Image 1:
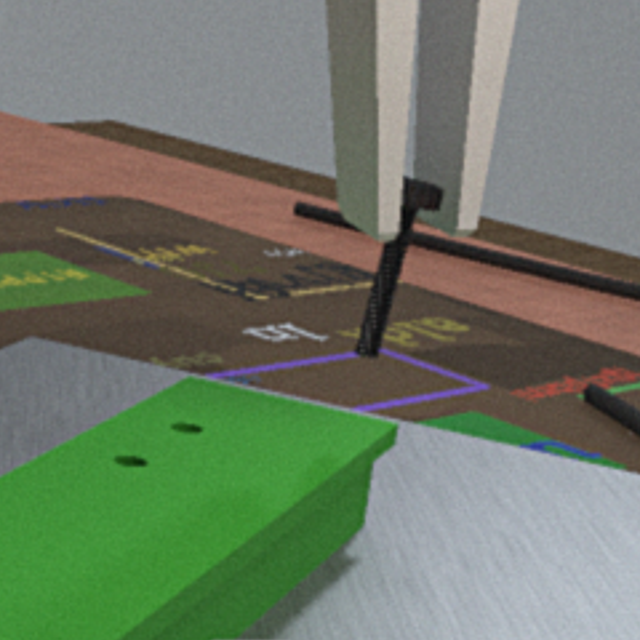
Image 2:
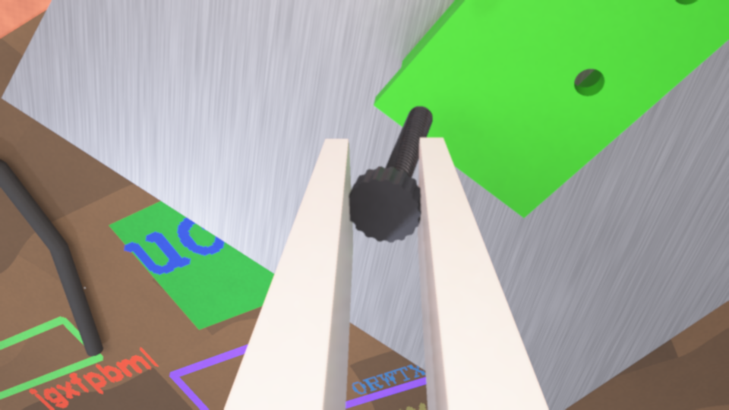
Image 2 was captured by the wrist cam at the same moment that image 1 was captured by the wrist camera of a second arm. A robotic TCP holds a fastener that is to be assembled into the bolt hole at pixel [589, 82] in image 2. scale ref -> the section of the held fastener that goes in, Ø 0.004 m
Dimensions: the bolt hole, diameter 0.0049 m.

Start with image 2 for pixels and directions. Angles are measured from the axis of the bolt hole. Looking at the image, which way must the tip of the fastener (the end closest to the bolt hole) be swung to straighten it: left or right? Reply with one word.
left
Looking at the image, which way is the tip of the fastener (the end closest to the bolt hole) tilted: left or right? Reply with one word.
right
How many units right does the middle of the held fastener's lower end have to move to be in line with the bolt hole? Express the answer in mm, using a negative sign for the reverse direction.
27
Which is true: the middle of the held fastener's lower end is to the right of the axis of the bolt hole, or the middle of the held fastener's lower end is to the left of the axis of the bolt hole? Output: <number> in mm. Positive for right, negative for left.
-27
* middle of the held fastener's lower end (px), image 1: [366, 355]
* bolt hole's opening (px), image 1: [186, 428]
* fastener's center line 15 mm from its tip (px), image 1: [392, 258]
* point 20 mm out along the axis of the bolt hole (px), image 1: [202, 296]
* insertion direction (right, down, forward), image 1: [-0.10, 0.95, 0.30]
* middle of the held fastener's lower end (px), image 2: [420, 116]
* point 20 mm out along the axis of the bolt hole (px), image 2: [608, 141]
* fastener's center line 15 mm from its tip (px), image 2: [401, 165]
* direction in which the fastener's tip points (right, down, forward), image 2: [0.23, -0.55, 0.80]
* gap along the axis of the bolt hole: 12 mm
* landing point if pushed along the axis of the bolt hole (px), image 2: [424, 84]
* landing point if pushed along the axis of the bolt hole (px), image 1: [354, 430]
